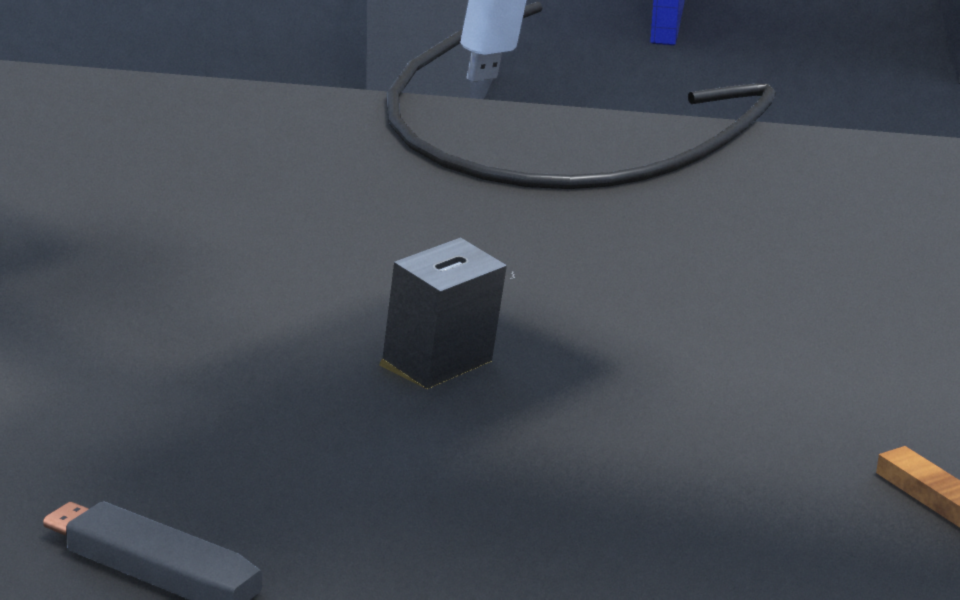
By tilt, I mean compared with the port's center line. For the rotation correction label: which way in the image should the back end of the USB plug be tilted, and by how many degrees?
Left, 3°

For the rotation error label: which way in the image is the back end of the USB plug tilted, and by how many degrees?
Right, 3°

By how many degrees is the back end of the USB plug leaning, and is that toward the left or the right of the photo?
3°, toward the right.

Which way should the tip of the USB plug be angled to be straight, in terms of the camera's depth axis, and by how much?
Away from the camera, 5°

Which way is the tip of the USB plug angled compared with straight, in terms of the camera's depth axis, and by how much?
Toward the camera, 5°

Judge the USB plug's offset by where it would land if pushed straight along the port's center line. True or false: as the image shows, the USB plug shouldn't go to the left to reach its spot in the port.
False

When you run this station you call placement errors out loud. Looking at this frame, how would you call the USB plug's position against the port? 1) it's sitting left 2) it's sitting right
2
